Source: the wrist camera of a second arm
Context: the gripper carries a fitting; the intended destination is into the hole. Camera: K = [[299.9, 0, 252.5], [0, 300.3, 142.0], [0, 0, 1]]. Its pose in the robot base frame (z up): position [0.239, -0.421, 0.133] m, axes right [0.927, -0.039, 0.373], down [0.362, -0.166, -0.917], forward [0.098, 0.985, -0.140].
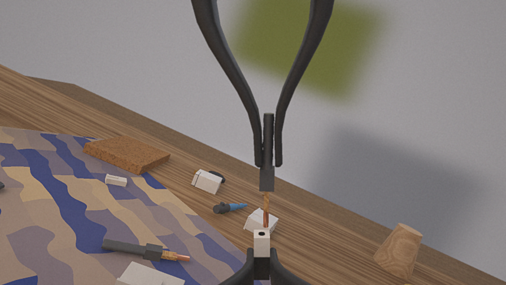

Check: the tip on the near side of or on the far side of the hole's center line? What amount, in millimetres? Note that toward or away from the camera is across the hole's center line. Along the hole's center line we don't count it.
far side, 4.3 mm
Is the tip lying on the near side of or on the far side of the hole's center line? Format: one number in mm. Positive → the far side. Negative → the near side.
+4.3
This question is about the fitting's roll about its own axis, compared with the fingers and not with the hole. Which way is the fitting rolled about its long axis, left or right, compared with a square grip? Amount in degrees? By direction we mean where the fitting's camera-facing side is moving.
Can't tell exactly from this view: probably between 40 degrees left and 21 degrees right. A closer look or another angle would help.
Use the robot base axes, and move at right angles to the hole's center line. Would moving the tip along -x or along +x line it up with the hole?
-x
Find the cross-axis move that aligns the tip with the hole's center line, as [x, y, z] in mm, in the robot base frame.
[-2.3, -4.1, -0.9]
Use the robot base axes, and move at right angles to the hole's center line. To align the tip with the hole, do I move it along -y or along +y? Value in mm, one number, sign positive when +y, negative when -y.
-4.1
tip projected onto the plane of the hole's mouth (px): (265, 230)
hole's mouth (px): (261, 233)
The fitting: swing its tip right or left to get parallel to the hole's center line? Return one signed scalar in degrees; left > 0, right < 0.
-1
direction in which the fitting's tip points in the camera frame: [-0.02, 0.98, 0.19]
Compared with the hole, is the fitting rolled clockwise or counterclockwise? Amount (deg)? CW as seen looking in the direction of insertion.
Unclear from this view: somewhere between 20 degrees clockwise and 41 degrees counterclockwise. I'd look again from closer, or from another side.
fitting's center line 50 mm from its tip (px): (268, 134)
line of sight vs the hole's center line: 64 degrees
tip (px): (265, 226)
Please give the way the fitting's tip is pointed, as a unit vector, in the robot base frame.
[0.36, 0.02, -0.93]
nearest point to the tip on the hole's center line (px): (261, 229)
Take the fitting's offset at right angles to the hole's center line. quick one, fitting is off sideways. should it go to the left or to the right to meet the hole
to the left
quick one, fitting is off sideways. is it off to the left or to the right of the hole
to the right
